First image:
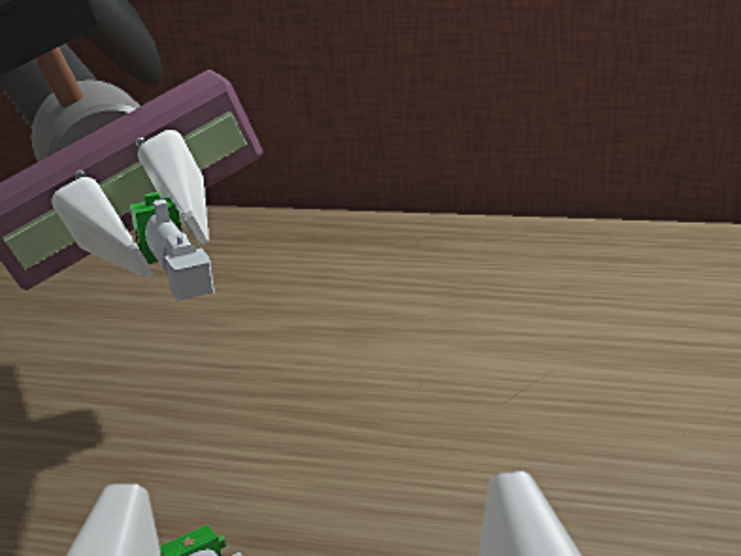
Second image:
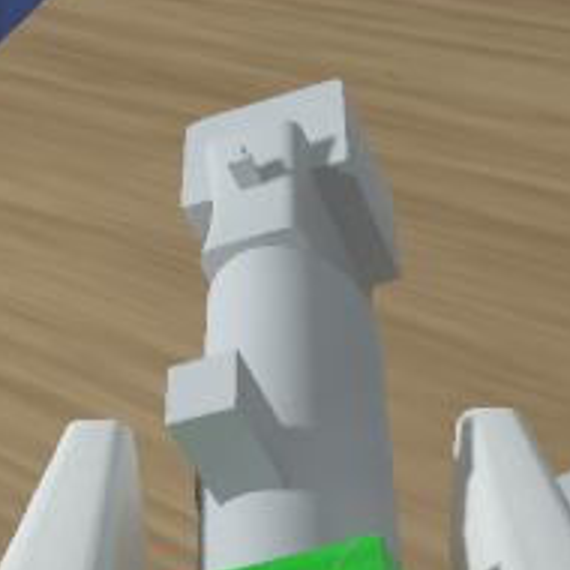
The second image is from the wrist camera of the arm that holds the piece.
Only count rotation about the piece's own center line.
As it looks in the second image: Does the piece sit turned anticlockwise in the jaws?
Yes
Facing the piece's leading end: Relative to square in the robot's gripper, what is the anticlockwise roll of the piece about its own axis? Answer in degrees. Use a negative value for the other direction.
-19.4
